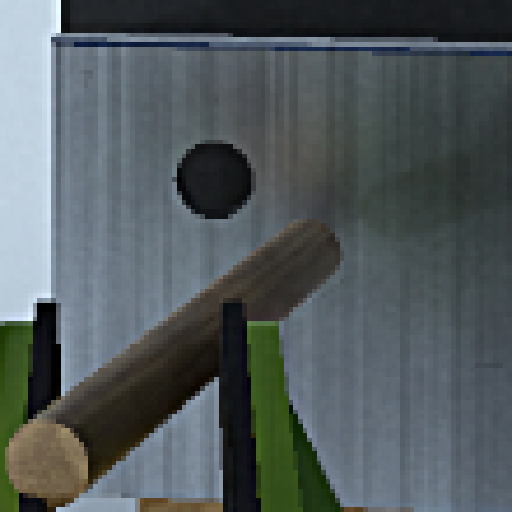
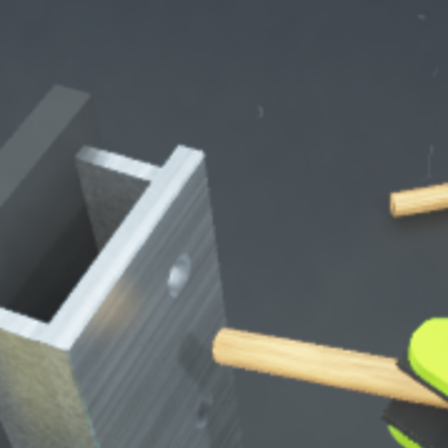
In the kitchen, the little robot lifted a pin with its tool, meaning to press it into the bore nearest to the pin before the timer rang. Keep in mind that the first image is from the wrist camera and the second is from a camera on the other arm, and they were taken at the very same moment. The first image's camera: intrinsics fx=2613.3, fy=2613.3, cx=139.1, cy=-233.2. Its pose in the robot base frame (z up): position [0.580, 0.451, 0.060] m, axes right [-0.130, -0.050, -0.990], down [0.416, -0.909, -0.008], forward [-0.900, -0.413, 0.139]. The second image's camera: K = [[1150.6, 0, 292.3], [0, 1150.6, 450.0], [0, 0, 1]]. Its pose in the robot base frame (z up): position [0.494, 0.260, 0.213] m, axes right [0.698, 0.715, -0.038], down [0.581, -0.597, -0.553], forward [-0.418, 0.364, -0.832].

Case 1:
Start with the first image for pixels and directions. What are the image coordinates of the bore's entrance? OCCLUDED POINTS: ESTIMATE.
[214, 180]

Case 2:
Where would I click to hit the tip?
[309, 252]

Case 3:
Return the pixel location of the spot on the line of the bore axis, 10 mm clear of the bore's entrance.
[201, 206]

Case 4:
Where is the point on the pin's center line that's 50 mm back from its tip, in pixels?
[89, 430]

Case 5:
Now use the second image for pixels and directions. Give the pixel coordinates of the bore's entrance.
[179, 274]

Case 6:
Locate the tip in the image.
[222, 345]

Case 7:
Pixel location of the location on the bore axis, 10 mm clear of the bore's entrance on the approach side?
[239, 294]

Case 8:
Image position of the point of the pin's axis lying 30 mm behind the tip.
[403, 380]

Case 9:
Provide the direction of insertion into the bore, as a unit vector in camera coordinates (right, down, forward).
[-0.91, -0.33, 0.26]

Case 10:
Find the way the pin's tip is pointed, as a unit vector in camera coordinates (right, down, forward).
[-0.88, -0.20, 0.42]

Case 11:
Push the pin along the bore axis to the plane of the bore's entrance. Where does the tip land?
[175, 329]

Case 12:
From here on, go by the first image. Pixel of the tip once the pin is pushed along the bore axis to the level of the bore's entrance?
[316, 228]

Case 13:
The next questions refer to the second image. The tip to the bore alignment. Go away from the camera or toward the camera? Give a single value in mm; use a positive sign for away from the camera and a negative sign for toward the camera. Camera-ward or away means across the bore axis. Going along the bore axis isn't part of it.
-4.7

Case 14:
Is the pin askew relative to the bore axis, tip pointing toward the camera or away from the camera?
away

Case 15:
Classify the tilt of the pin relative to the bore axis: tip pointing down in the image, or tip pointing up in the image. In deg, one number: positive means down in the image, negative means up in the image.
7

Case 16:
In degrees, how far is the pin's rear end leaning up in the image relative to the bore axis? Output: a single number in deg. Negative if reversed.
7

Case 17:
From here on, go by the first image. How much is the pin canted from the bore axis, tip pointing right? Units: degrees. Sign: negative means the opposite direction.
12

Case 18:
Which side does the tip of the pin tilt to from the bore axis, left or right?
right
